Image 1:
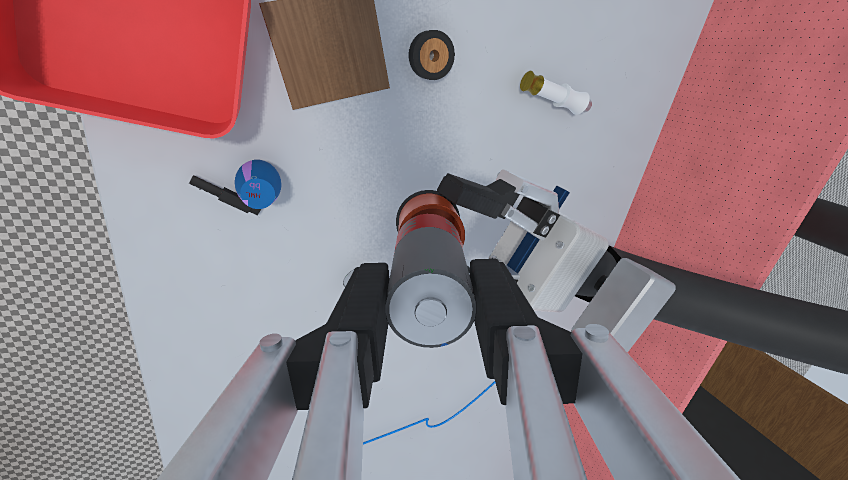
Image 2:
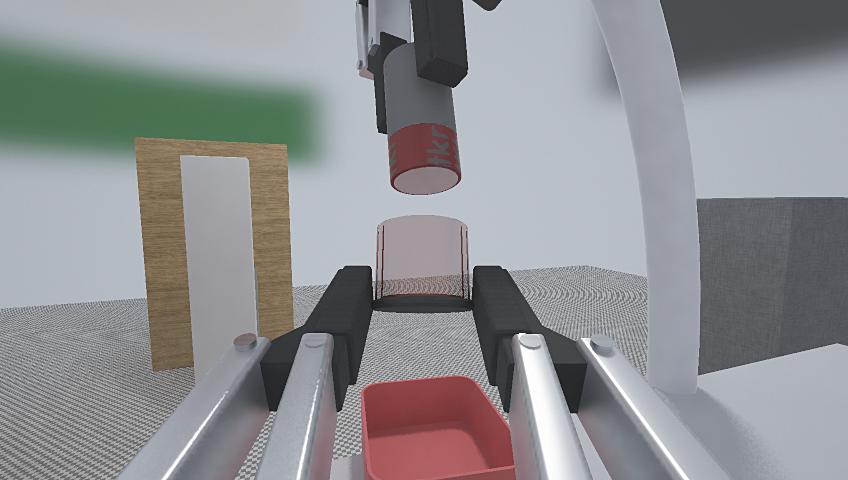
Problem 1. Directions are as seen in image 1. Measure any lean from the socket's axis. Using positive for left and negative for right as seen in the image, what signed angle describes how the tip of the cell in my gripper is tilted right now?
-4°
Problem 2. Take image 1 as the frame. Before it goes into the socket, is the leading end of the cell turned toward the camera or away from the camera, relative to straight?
toward
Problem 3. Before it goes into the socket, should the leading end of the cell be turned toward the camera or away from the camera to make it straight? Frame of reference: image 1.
away
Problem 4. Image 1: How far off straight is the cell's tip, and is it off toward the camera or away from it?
3°, toward the camera
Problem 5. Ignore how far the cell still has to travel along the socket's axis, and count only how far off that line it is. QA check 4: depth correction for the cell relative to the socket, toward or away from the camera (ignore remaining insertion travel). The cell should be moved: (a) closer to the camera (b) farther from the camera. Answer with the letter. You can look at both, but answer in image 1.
b
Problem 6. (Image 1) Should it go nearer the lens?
No
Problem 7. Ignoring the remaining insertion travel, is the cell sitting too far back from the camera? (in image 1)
No.
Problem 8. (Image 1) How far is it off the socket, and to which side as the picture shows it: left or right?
2 mm to the left
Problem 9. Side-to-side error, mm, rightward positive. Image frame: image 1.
-2 mm
